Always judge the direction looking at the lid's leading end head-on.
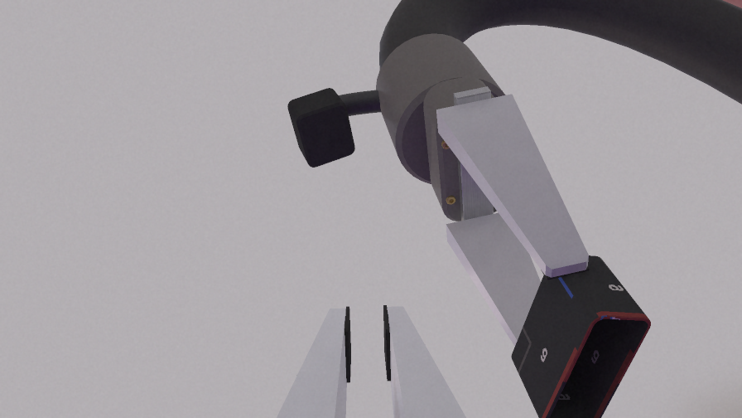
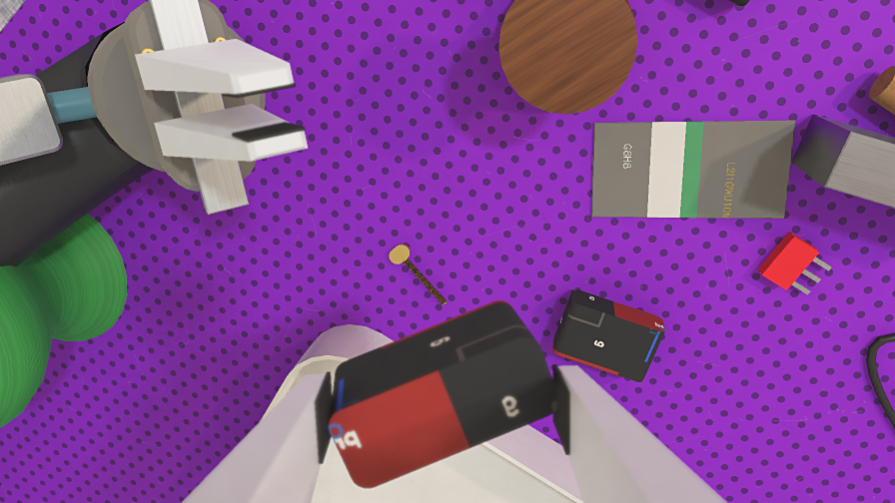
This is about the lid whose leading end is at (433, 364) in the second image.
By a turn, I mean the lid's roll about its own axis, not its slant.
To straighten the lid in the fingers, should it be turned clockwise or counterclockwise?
counterclockwise
